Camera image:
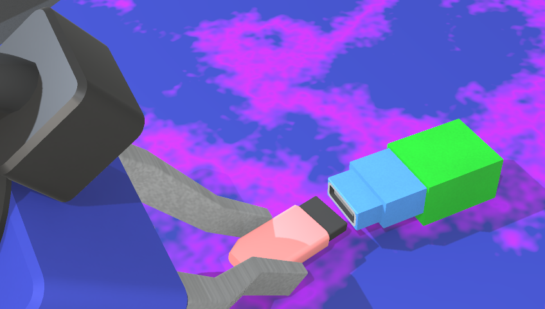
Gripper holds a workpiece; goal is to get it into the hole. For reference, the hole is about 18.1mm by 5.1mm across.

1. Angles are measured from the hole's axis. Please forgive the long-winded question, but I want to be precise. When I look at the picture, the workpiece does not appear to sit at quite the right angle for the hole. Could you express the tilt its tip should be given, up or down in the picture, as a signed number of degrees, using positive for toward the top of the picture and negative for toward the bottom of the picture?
-10°

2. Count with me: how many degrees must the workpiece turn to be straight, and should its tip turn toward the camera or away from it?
10 degrees, toward the camera.

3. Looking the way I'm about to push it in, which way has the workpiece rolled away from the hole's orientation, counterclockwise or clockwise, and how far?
Clockwise, 6°.

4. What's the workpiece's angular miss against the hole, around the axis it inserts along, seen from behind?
6 degrees clockwise

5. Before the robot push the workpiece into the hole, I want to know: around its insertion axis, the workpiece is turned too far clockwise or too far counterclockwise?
Too far clockwise

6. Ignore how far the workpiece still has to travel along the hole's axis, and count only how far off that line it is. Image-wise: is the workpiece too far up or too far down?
Too far down

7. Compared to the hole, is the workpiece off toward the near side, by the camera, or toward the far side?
Toward the far side, 3 mm.

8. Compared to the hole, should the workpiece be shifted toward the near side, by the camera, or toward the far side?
Toward the near side, 3 mm.

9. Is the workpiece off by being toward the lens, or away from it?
Away from the lens, 3 mm.
